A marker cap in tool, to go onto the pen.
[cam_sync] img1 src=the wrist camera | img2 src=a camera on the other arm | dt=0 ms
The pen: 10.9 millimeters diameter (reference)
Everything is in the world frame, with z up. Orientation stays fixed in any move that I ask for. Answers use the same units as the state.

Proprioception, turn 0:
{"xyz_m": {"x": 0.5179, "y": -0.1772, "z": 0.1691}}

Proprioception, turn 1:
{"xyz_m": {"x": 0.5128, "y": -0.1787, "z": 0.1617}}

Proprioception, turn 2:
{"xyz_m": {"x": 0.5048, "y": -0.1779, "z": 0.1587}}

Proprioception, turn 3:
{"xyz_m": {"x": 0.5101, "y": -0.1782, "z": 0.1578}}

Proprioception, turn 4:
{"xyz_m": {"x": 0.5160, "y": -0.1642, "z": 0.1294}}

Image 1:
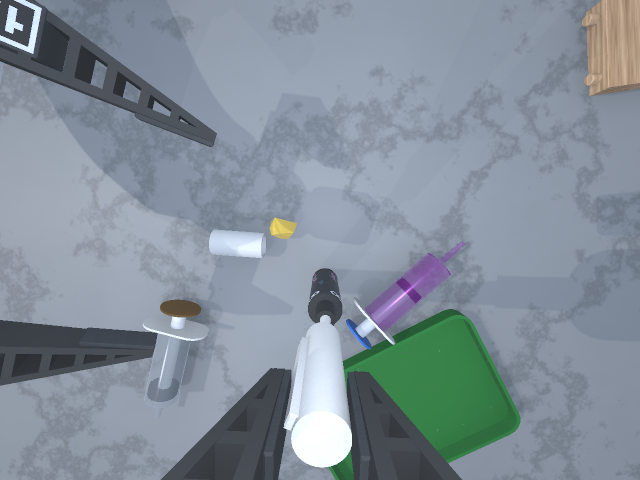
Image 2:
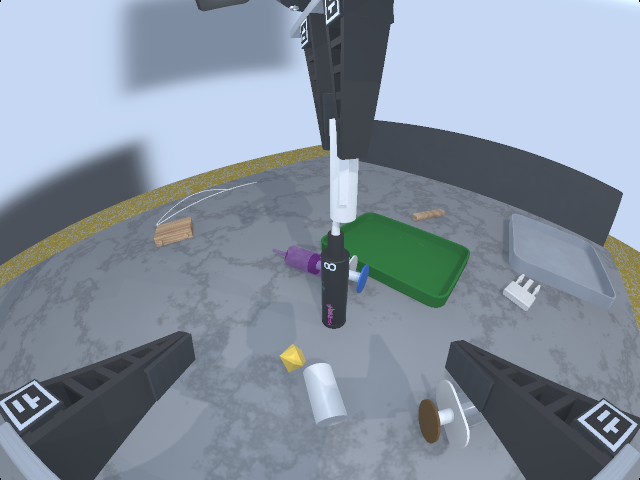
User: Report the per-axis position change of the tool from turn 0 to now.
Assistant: {"x": -0.0019, "y": 0.0130, "z": -0.0397}
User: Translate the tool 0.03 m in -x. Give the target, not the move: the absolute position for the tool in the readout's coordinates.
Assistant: {"x": 0.4860, "y": -0.1642, "z": 0.1294}
